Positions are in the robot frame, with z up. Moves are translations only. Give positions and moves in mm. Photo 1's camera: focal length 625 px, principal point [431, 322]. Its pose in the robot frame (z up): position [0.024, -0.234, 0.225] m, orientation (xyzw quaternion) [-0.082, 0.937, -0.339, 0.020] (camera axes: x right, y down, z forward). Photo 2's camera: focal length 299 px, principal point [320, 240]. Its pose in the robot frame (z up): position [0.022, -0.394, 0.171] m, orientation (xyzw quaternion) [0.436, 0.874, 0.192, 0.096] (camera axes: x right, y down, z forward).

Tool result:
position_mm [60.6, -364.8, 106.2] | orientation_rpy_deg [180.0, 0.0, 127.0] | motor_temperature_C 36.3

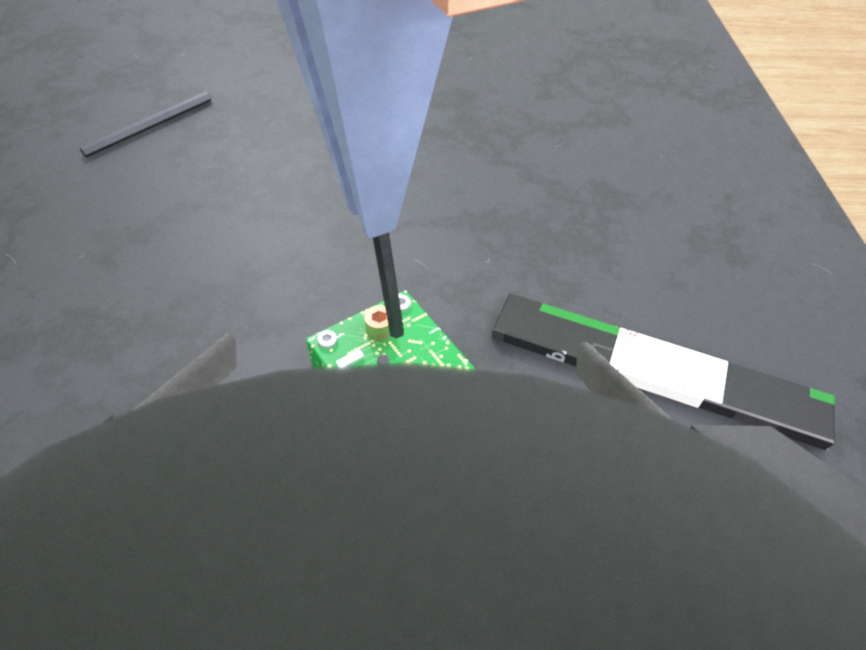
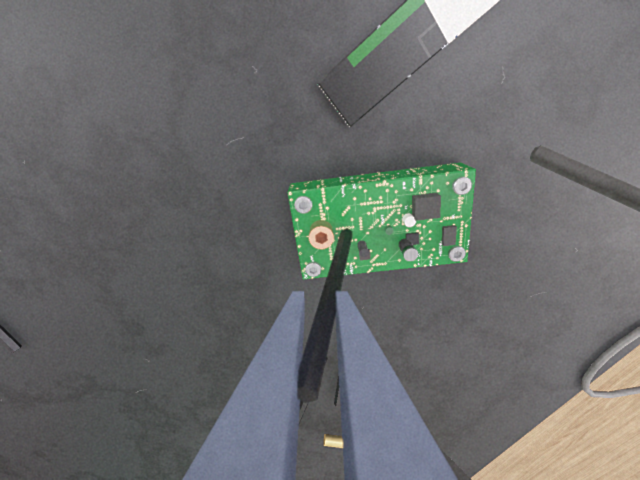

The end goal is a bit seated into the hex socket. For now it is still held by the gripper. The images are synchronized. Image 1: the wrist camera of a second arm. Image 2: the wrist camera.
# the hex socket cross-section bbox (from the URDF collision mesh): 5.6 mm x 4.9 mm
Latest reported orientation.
[180.0, 0.0, 127.0]

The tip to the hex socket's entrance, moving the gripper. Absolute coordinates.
[68.2, -371.4, 105.7]
